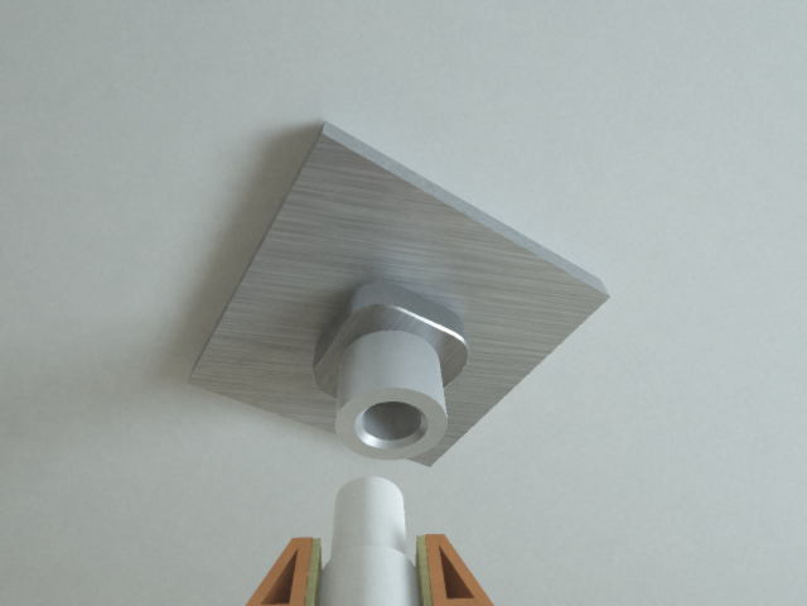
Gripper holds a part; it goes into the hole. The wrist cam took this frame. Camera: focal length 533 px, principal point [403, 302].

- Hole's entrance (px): [391, 426]
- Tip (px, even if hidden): [369, 497]
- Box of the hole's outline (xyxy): [361, 406, 421, 445]
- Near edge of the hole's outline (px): [391, 405]
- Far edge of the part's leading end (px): [369, 517]
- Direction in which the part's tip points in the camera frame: [-0.06, -0.39, 0.92]
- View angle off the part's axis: 42.9°
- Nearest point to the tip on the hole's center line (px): [393, 497]
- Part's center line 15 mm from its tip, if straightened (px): [368, 555]
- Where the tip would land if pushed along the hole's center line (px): [369, 426]
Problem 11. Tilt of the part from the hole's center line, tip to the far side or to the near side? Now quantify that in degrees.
15.1° to the far side
